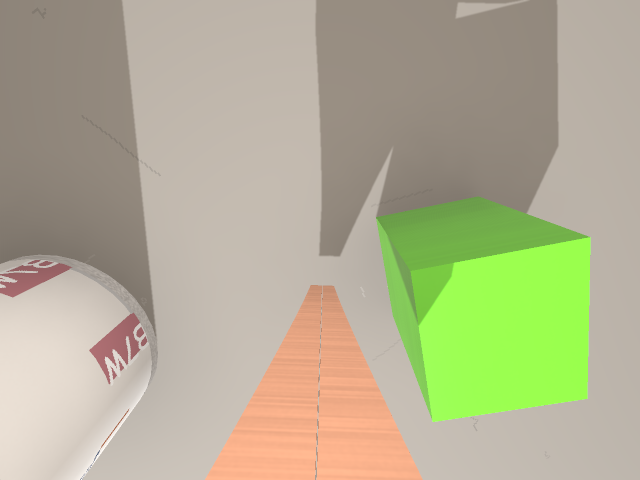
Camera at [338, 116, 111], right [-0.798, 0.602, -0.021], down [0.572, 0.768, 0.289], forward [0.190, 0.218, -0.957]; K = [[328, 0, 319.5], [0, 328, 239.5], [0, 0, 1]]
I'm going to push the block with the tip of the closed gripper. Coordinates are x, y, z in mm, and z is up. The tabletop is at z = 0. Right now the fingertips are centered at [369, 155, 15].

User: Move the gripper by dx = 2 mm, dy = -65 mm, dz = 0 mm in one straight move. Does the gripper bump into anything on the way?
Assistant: No.

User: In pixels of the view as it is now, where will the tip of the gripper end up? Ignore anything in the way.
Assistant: [176, 137]

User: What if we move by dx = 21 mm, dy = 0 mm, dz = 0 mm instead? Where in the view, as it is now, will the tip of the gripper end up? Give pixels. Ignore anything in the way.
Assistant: [271, 333]
